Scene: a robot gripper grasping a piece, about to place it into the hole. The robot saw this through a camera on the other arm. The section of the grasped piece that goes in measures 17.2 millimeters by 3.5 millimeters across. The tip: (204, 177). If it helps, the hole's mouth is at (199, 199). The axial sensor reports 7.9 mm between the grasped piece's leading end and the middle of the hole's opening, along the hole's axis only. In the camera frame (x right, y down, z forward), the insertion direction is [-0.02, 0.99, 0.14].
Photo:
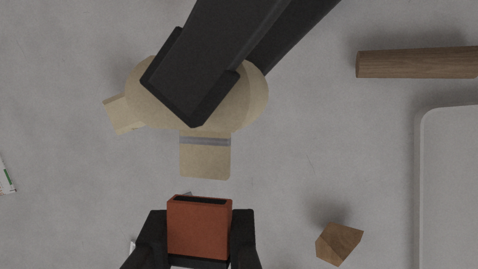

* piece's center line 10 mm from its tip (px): (205, 148)
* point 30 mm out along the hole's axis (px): (200, 112)
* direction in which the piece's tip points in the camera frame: [-0.02, 0.99, 0.14]
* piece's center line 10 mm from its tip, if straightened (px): (205, 148)
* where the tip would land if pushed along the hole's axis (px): (204, 199)
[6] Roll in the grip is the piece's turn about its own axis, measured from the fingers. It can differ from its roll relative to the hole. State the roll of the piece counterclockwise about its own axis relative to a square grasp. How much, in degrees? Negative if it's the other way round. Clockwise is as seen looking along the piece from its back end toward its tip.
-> 0
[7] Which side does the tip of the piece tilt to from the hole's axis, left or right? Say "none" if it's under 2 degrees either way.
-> none
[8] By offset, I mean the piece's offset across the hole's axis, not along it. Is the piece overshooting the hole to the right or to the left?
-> right
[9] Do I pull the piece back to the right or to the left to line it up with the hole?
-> left
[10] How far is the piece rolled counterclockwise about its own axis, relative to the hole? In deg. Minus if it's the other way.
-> -3
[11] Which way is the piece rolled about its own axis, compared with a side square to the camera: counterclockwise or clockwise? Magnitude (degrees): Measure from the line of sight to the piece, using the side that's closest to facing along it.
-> 20 degrees clockwise
